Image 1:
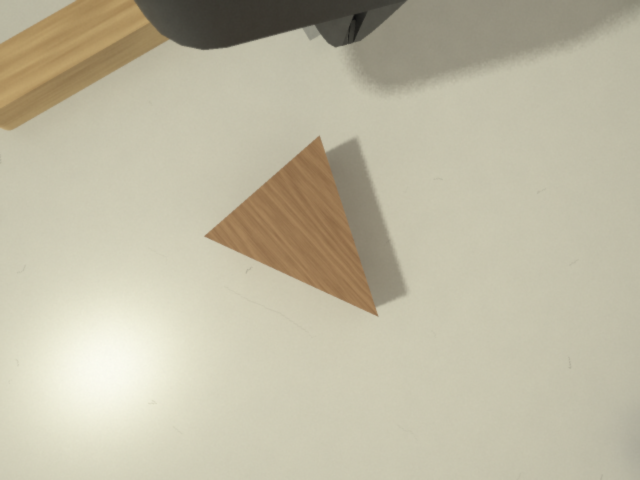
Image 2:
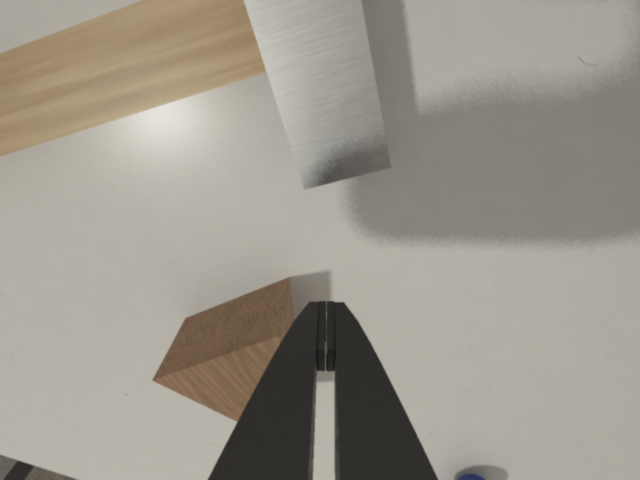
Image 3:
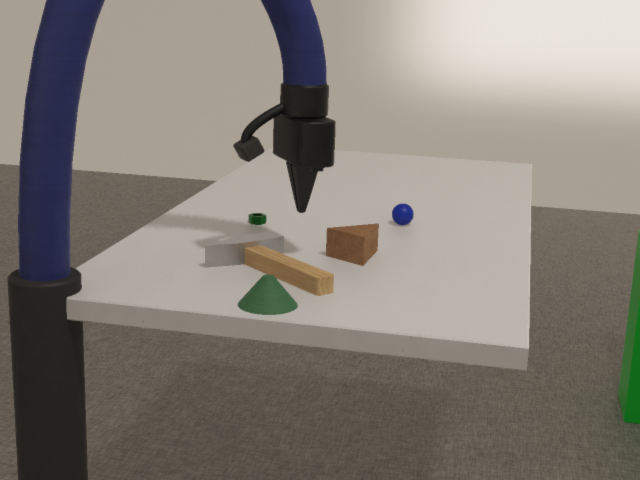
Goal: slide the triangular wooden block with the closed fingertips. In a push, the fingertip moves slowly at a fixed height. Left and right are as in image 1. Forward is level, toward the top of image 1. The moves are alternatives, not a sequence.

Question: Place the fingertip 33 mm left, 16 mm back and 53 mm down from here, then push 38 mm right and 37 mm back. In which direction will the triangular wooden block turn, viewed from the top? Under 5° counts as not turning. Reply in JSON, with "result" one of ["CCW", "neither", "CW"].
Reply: {"result": "CW"}

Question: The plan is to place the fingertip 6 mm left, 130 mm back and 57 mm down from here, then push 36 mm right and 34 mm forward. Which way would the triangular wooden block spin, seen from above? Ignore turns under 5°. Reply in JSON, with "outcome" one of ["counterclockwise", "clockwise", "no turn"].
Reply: {"outcome": "counterclockwise"}

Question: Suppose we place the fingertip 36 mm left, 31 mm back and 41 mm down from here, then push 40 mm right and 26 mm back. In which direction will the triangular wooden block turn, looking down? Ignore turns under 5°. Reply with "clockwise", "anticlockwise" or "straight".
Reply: clockwise

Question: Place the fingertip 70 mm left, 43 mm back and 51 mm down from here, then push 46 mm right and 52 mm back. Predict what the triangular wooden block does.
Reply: It slides, and turns counterclockwise by about 35° (seen from above).

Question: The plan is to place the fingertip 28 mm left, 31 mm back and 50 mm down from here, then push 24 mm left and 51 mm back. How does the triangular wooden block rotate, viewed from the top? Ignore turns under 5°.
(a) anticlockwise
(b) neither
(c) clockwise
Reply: a

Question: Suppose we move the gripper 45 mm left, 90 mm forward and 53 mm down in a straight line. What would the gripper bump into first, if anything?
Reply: The hammer

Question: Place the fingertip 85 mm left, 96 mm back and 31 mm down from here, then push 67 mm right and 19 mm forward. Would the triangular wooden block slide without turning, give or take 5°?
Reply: No

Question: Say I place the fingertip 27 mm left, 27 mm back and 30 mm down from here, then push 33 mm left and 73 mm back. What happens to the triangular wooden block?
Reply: It slides, and turns counterclockwise by about 20° (seen from above).
